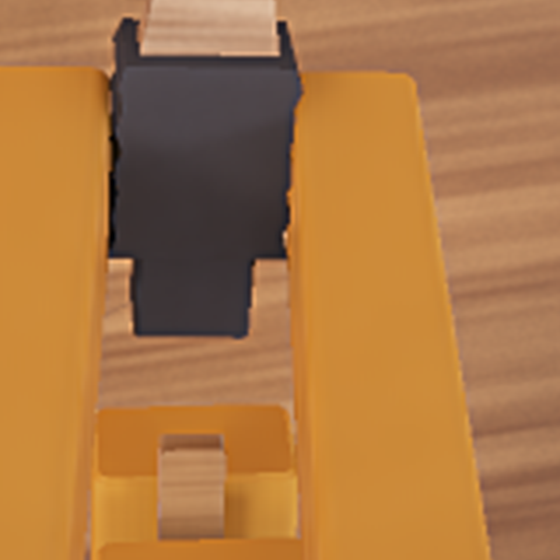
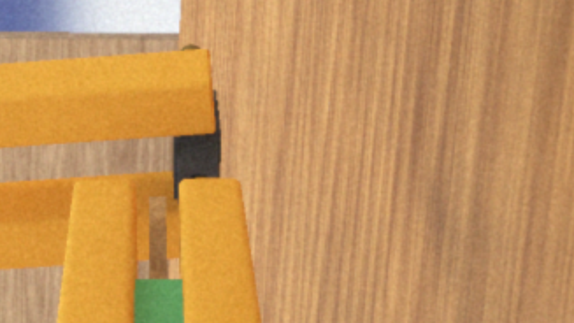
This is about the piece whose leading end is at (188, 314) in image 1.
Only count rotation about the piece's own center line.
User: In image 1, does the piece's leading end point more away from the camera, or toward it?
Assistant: Away
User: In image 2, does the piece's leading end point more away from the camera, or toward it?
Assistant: Toward
